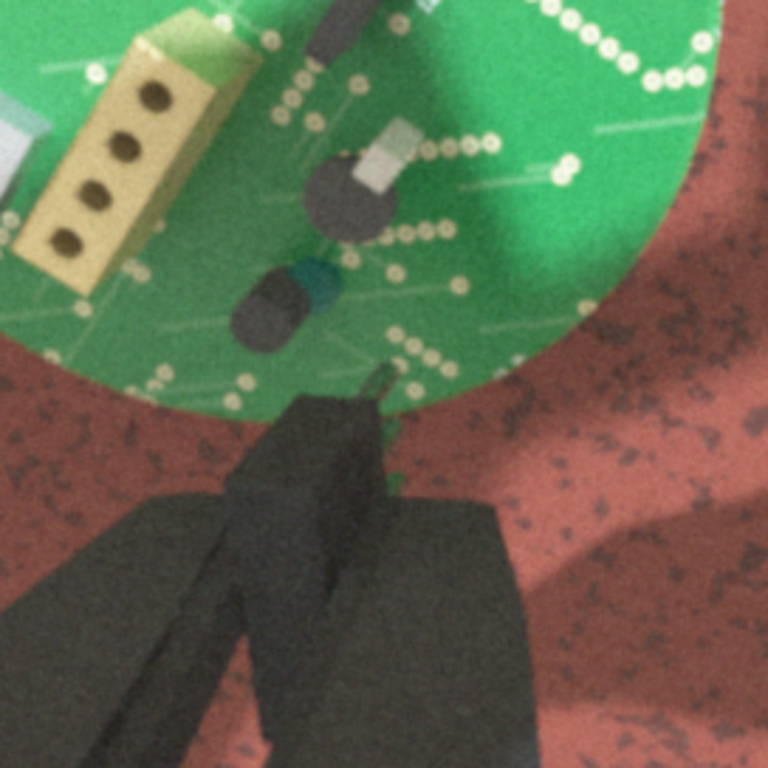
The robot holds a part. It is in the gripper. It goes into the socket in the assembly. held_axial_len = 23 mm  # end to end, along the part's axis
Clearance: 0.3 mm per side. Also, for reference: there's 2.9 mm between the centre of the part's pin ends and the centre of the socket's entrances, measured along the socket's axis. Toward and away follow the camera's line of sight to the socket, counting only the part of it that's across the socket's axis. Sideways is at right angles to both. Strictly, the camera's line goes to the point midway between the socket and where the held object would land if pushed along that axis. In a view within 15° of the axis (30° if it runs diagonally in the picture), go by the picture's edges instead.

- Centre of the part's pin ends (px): (396, 454)
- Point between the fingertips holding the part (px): (330, 515)
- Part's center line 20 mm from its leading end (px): (299, 601)
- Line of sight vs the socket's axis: 32°
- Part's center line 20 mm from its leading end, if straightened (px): (320, 607)
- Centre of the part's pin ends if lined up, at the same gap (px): (90, 185)
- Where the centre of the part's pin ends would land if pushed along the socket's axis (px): (404, 436)

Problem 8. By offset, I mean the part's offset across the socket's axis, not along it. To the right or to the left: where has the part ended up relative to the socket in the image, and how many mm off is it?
To the right, 31 mm

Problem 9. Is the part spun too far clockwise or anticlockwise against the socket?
anticlockwise

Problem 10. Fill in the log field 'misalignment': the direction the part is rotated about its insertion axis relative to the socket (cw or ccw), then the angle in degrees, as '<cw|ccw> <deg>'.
ccw 37

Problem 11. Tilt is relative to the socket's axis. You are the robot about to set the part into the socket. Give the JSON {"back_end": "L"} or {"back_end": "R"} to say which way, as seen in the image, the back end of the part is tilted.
{"back_end": "L"}

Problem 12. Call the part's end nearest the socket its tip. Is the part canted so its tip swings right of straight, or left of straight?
Right

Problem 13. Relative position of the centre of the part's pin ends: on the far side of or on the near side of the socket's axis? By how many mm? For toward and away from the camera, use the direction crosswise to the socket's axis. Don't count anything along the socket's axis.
Far side, 3 mm
